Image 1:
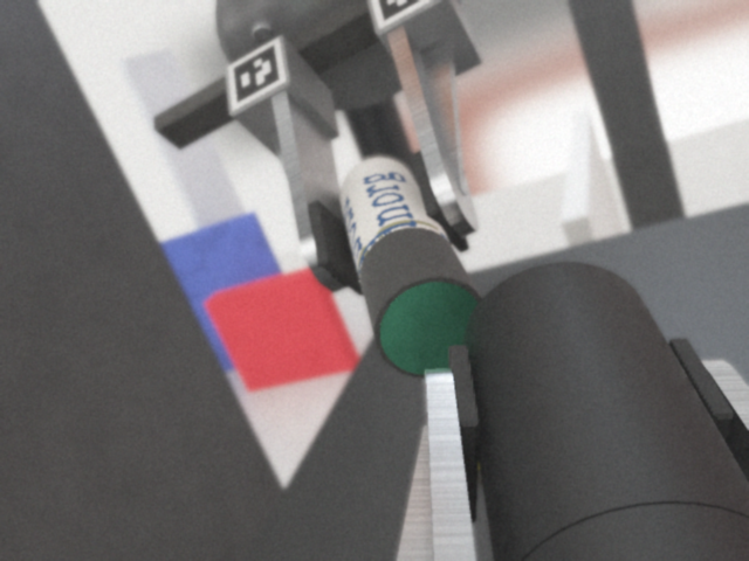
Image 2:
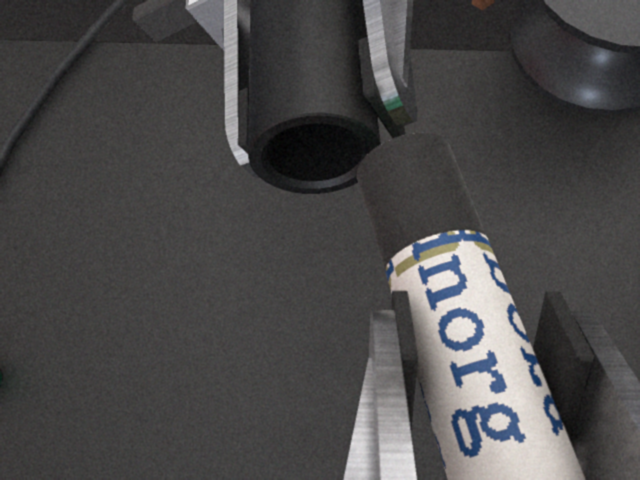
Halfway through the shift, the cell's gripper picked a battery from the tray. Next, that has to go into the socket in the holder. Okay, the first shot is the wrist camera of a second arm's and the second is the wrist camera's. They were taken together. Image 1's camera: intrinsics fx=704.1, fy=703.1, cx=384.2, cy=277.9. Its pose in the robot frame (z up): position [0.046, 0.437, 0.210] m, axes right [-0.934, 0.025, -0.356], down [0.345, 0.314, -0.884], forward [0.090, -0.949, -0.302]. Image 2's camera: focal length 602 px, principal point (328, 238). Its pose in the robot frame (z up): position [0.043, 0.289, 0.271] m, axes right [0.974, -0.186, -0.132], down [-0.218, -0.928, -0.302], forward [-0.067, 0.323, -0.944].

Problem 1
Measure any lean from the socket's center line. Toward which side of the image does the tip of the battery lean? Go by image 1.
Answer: Right

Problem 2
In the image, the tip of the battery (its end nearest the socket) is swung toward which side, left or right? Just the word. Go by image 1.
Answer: right

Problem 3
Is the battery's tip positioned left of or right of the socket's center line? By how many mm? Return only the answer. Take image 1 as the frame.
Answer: Left, 17.5 mm

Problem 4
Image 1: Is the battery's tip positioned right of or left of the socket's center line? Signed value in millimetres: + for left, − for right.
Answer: 17.5

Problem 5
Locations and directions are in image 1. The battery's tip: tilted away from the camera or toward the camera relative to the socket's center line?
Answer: Toward

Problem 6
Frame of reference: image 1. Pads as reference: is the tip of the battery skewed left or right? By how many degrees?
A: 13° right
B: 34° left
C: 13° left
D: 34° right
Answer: A
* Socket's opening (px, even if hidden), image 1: (555, 340)
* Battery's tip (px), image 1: (432, 330)
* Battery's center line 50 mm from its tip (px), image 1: (387, 216)
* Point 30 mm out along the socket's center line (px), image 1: (521, 244)
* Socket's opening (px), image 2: (315, 158)
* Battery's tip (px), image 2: (403, 163)
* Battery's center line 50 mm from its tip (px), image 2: (497, 430)
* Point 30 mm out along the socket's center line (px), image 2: (322, 295)
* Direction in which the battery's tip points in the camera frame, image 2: [-0.22, -0.85, 0.47]
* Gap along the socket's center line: 6.6 mm
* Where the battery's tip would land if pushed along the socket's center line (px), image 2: (399, 135)
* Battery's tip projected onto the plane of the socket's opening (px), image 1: (434, 355)

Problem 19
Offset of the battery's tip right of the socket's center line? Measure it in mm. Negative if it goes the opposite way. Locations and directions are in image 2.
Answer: 17.0

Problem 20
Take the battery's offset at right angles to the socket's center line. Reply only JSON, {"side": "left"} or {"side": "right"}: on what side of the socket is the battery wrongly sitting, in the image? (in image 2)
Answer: {"side": "right"}
